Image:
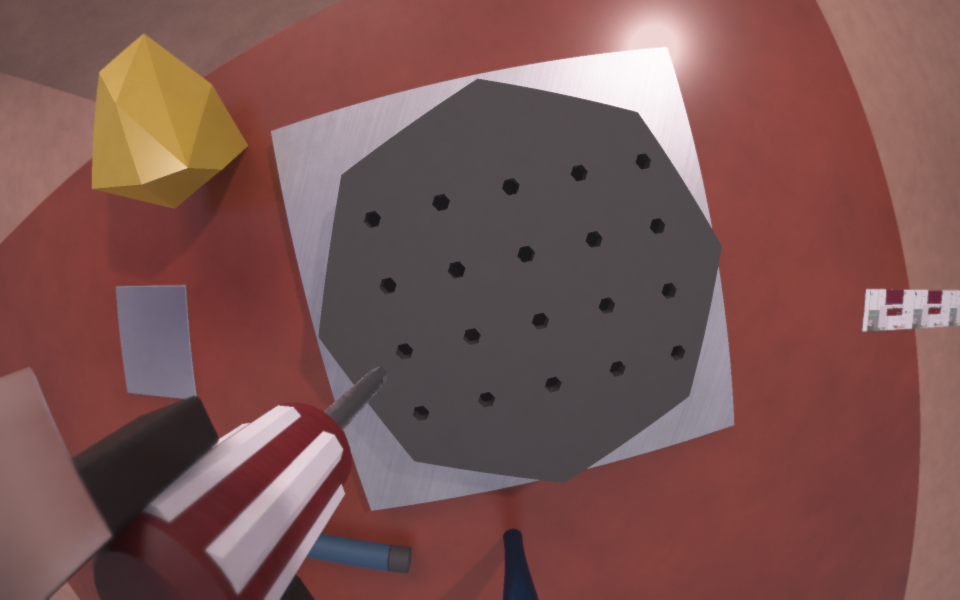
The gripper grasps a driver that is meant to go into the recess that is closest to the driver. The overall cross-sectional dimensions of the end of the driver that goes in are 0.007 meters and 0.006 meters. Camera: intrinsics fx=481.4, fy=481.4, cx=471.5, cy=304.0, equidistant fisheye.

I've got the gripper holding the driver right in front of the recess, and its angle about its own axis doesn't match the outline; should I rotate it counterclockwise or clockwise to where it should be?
Rotate it 7° clockwise.
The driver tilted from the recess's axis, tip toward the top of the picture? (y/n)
no
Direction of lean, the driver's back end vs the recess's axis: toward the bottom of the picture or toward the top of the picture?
up
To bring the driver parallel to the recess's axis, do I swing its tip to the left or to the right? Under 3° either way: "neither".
neither
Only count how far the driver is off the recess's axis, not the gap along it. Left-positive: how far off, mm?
4.4 mm
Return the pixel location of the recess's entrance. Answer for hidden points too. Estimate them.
(404, 351)
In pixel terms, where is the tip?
(379, 375)
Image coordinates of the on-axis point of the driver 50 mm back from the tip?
(340, 414)
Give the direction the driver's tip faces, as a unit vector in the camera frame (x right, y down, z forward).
[0.03, -0.07, 1.00]
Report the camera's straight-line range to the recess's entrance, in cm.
20.8 cm
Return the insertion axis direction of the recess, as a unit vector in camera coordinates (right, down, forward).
[0.01, -0.13, 0.99]
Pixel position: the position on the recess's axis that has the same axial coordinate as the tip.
(391, 372)
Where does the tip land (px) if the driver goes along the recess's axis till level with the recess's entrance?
(394, 353)
